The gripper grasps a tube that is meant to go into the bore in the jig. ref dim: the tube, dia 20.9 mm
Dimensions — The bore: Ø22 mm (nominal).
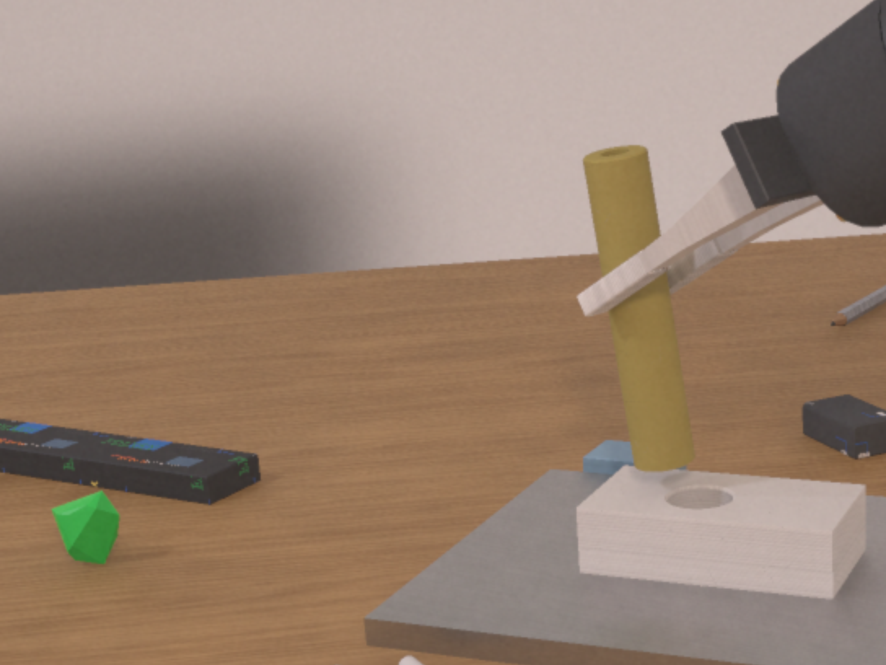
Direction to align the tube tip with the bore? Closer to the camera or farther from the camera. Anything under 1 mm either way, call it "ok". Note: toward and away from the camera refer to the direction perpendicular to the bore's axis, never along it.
closer
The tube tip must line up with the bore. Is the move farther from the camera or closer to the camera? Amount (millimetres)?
12.1 mm closer
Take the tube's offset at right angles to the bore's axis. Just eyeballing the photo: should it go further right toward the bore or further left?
It should go further right.
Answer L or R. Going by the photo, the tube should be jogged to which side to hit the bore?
R
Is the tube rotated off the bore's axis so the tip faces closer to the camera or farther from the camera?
farther
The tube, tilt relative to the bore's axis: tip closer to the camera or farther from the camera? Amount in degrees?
2° farther
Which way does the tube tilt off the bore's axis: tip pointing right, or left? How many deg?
6° right
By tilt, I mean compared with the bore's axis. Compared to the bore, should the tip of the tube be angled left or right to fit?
Left.
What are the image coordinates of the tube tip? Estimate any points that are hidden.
[664, 460]
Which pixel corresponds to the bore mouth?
[699, 496]
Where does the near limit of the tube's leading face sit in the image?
[664, 471]
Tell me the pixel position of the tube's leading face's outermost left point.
[634, 464]
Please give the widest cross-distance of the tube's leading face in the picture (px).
62
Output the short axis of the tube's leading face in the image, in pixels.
22
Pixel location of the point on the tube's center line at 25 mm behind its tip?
[653, 390]
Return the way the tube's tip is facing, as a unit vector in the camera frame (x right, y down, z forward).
[0.15, 0.93, 0.34]
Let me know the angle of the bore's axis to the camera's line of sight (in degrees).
70
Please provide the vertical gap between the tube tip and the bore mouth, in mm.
9.2
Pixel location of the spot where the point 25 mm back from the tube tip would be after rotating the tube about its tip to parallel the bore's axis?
[661, 389]
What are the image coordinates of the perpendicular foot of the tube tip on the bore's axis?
[699, 470]
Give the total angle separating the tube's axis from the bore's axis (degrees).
7
